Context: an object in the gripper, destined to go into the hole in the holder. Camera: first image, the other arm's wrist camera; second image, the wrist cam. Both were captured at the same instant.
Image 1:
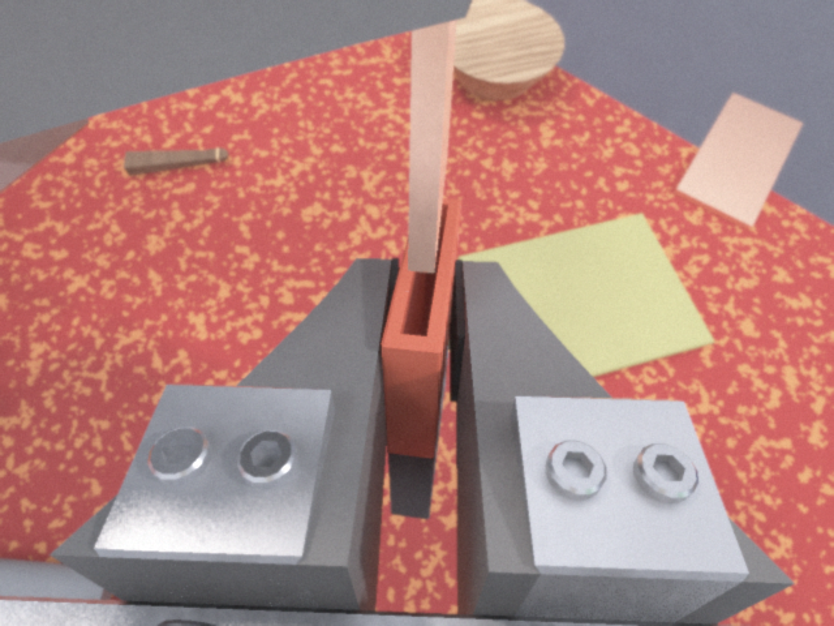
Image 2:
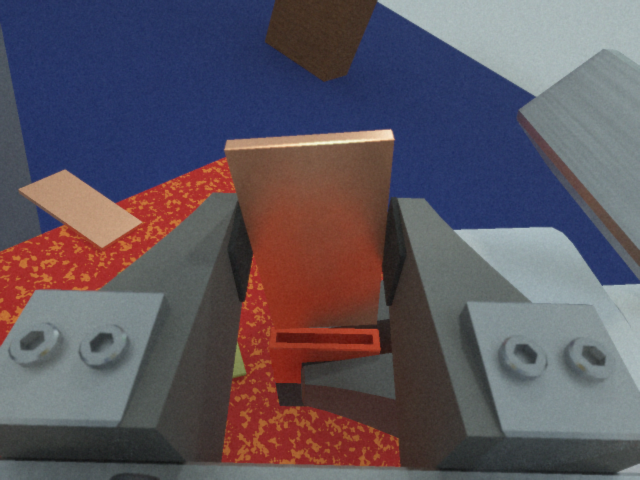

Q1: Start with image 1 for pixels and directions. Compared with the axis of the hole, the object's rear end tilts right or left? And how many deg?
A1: right, 1°
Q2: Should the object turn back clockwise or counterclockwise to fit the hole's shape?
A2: clockwise
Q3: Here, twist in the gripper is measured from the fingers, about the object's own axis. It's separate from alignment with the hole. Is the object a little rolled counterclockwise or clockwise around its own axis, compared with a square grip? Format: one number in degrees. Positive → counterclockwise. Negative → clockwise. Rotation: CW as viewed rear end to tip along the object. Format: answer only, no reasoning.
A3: 2
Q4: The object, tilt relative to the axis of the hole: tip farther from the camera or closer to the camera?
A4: closer
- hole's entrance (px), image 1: (427, 259)
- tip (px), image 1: (430, 206)
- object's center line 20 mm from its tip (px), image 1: (439, 36)
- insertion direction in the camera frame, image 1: [-0.01, 0.71, 0.71]
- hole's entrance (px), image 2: (324, 338)
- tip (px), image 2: (325, 322)
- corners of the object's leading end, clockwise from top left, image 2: (275, 320), (375, 315), (376, 324), (275, 329)
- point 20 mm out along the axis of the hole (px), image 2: (325, 302)
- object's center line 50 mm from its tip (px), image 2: (313, 189)
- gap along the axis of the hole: 9.0 mm
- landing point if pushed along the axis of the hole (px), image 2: (325, 337)
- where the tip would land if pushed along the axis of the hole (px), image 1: (428, 260)
